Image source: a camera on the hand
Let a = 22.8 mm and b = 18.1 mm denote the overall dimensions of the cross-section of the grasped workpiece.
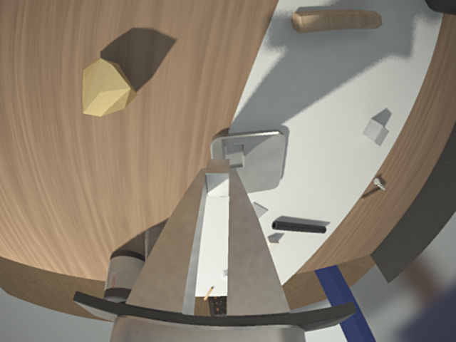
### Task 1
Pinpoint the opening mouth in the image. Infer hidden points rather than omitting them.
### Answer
(233, 158)
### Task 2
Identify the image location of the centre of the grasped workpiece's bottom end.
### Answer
(219, 169)
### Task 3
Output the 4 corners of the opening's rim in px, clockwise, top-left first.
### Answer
(222, 147), (243, 145), (243, 167), (223, 170)
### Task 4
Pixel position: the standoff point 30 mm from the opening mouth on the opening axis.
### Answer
(240, 176)
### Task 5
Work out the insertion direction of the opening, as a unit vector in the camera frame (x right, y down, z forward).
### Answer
[-0.20, -0.57, 0.80]
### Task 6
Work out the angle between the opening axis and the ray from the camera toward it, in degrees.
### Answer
33
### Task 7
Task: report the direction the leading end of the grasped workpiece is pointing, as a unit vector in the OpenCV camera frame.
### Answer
[0.00, -0.58, 0.82]
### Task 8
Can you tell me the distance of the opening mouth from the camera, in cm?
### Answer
19.2 cm
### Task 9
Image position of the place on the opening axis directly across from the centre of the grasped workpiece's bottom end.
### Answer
(236, 167)
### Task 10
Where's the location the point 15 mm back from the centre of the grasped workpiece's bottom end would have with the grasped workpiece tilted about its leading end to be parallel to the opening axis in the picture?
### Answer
(222, 179)
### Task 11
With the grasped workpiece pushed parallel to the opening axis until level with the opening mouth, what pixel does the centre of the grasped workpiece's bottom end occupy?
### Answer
(216, 160)
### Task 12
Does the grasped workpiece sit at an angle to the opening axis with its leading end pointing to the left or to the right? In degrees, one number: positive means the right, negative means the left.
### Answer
11
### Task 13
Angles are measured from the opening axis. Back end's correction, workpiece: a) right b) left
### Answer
a
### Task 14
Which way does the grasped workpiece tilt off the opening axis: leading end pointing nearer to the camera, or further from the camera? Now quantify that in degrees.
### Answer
3° further
